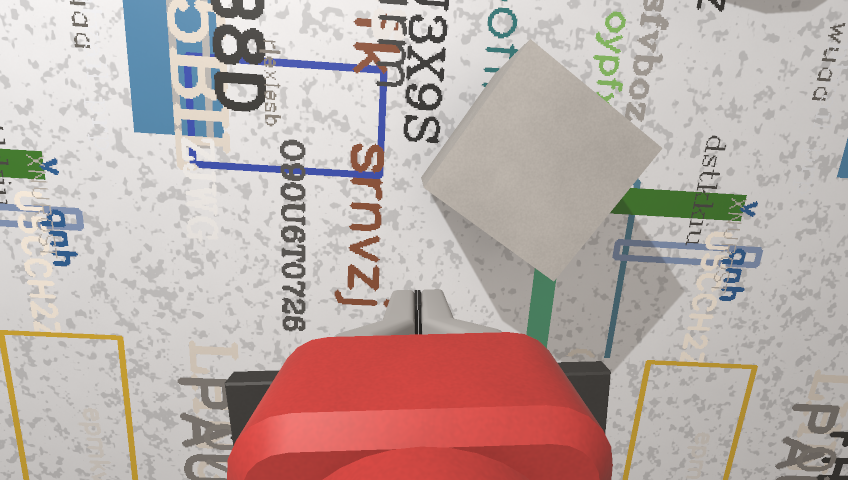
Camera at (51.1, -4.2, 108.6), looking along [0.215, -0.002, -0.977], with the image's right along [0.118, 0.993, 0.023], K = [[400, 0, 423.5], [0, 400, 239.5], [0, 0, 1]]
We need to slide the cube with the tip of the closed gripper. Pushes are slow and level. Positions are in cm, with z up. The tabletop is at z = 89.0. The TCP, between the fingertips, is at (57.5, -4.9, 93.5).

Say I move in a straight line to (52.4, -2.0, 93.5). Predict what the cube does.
It slides, and turns clockwise by about 20° (seen from above).
